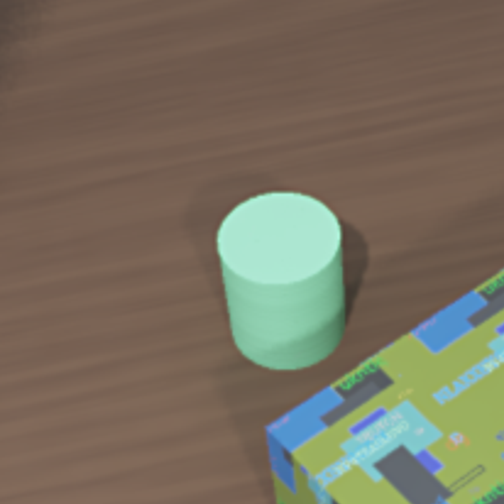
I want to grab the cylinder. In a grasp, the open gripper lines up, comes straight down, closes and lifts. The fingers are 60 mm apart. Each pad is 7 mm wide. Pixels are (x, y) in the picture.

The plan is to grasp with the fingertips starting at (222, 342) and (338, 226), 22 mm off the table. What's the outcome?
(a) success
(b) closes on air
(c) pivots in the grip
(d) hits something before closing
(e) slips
a
